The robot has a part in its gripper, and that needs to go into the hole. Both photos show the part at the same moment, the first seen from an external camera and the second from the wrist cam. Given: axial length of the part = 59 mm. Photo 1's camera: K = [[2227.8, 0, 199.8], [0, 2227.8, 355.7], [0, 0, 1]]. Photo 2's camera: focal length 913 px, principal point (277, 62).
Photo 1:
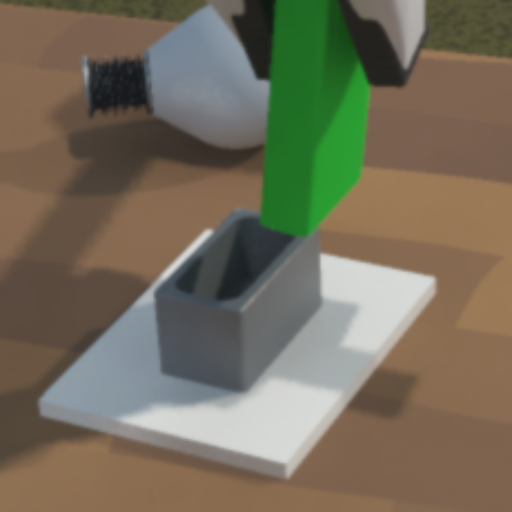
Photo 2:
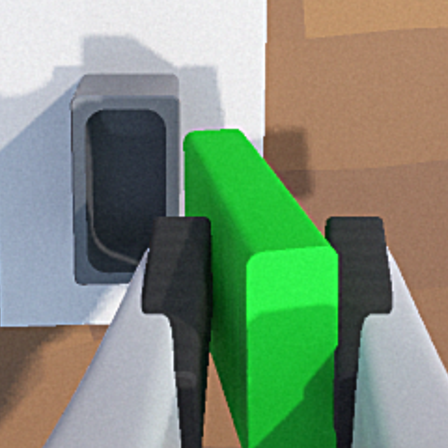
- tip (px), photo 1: (311, 199)
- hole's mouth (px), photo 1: (238, 257)
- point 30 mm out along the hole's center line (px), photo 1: (230, 134)
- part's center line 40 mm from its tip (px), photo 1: (326, 27)
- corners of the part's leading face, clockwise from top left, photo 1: (315, 161), (363, 175), (306, 239), (256, 224)
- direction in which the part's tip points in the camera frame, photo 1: [-0.05, 0.82, 0.58]
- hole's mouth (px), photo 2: (126, 192)
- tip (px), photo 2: (215, 208)
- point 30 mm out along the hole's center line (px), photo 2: (117, 251)
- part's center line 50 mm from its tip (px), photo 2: (275, 330)
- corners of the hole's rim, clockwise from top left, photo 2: (84, 109), (166, 108), (166, 271), (87, 273)
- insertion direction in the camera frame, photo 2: [-0.11, -0.20, 0.97]
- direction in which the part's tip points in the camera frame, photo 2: [-0.22, -0.17, 0.96]
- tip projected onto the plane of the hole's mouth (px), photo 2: (211, 179)
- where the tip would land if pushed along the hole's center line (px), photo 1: (314, 267)
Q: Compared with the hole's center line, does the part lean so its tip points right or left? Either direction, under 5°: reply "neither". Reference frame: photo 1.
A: left
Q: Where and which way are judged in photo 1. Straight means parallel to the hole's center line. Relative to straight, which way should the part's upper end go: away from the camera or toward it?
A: Its upper end should go away from the camera.
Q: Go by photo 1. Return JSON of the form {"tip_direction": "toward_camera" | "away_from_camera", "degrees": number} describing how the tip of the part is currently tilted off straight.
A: {"tip_direction": "away_from_camera", "degrees": 2}
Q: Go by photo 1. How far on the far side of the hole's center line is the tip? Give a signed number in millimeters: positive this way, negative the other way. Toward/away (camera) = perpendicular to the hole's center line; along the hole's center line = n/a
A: -5.8
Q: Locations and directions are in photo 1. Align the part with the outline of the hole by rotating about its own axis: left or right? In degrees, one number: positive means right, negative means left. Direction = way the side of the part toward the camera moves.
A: -1
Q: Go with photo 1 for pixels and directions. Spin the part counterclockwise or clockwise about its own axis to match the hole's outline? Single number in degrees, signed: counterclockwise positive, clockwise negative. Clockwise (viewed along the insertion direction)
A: -1
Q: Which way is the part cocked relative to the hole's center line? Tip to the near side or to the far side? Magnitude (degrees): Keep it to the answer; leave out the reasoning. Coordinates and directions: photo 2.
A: far side, 1°
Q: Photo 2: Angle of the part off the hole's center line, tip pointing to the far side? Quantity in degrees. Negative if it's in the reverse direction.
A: 1
